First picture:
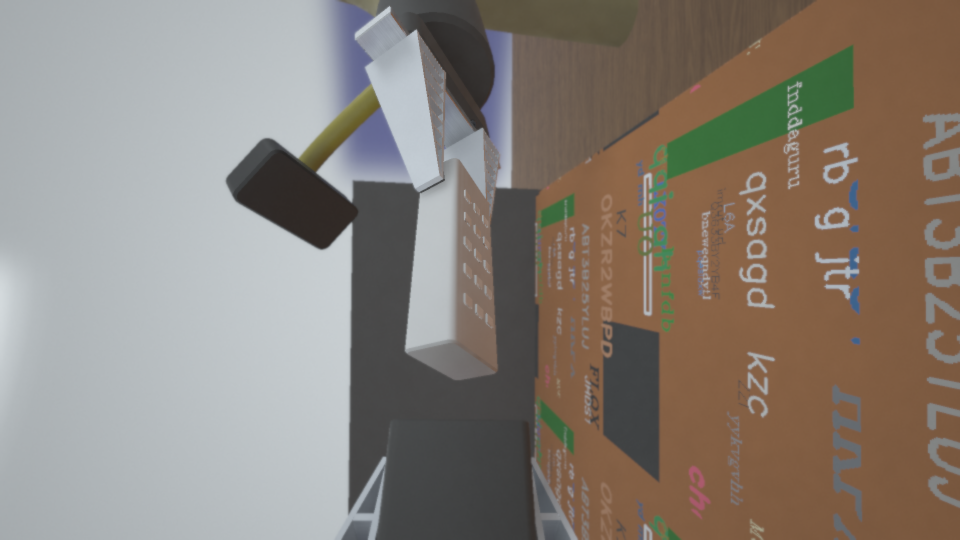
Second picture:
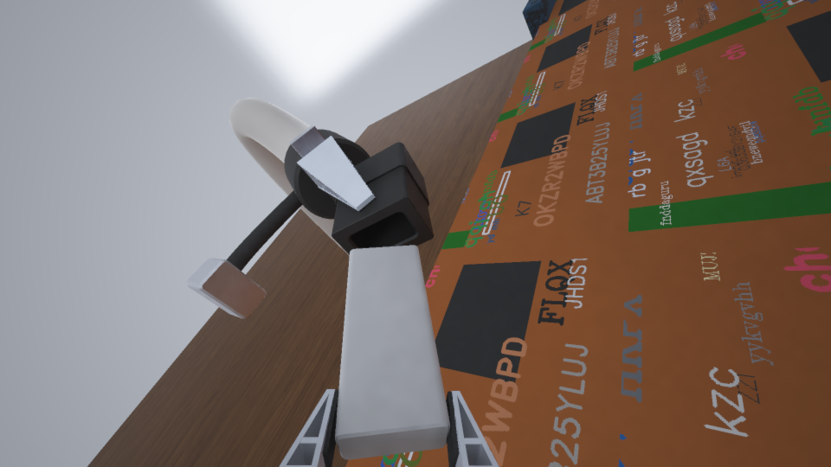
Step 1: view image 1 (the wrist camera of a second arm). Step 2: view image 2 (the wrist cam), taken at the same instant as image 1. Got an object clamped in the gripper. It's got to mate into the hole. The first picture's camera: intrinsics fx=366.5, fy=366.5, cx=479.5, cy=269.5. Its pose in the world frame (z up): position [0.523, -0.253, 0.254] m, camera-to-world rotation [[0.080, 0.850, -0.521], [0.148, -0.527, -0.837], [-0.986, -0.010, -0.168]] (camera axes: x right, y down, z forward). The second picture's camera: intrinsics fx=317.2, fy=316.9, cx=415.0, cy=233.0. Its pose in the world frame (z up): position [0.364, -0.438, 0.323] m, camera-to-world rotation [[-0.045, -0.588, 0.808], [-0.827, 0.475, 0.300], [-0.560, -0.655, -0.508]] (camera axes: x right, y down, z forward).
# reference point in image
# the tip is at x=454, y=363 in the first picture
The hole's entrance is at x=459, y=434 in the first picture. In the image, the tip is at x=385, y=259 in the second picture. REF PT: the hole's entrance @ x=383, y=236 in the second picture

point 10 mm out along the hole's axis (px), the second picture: x=383, y=248
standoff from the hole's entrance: 0.022 m
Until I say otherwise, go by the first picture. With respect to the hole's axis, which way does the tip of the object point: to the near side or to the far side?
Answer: near side
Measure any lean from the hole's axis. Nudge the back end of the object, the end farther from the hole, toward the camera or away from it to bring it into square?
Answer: Toward the camera
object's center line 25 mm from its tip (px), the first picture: x=455, y=297
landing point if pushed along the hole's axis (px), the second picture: x=384, y=232
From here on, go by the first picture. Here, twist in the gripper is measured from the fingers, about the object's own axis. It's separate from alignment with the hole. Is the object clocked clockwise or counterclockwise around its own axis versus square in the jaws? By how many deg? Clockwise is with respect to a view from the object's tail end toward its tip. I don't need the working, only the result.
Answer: 3° counterclockwise
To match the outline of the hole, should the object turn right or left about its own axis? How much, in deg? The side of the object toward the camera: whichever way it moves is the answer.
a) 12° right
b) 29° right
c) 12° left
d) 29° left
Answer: b
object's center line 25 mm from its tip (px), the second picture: x=386, y=298
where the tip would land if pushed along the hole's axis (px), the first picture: x=451, y=435
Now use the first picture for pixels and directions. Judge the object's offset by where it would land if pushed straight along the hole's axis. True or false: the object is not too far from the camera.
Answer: False
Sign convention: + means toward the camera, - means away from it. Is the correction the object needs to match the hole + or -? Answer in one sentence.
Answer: The correction is +.
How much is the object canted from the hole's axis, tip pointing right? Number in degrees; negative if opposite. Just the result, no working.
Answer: 1
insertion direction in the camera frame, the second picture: [-0.09, -0.64, 0.76]
